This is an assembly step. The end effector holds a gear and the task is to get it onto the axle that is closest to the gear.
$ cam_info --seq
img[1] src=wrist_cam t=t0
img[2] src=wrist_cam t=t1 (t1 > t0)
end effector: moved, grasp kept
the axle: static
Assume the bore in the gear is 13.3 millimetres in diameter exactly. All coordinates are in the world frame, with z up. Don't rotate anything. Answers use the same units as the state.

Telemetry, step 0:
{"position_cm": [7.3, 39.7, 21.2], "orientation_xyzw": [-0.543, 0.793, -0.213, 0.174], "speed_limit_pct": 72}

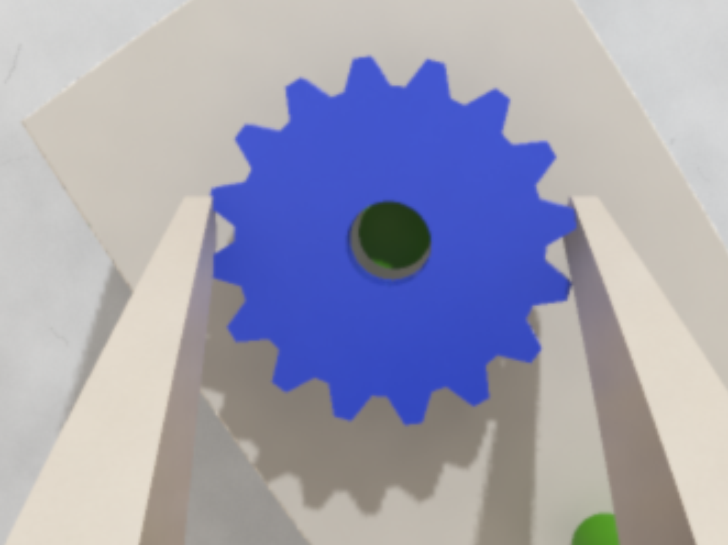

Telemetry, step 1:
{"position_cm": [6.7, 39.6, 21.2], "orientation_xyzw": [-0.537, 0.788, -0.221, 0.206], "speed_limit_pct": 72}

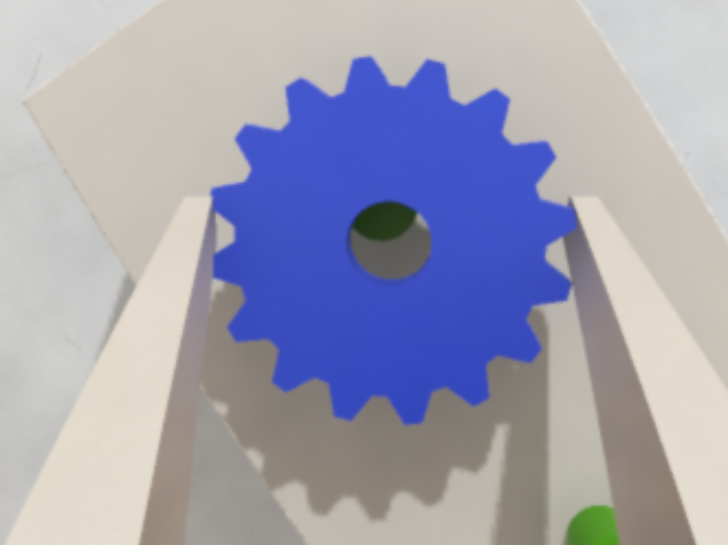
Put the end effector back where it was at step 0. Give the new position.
[7.3, 39.7, 21.2]
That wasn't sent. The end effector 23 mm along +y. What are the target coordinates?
[6.7, 41.9, 21.2]
